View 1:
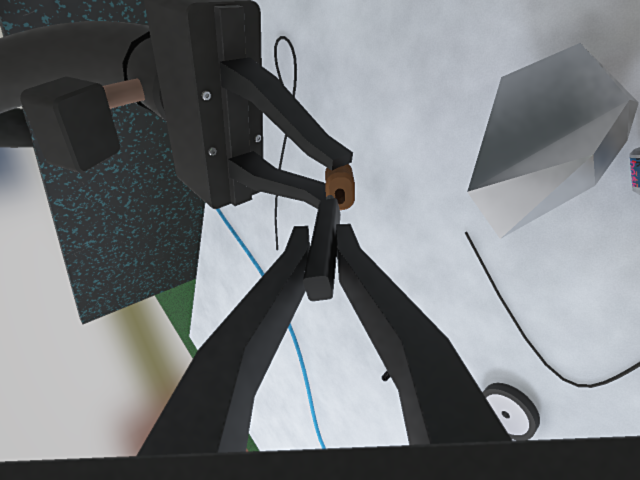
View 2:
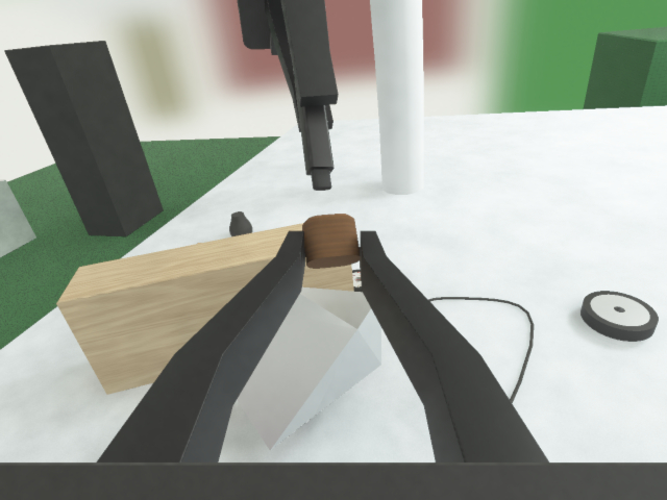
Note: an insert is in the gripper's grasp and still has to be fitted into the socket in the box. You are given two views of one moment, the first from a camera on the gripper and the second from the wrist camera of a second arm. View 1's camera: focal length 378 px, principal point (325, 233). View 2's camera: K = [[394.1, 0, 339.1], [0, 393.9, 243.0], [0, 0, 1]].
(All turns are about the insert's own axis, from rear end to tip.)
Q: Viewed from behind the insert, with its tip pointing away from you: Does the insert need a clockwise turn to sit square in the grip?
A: yes
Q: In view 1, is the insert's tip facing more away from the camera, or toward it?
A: away
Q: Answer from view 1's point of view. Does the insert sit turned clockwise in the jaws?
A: no
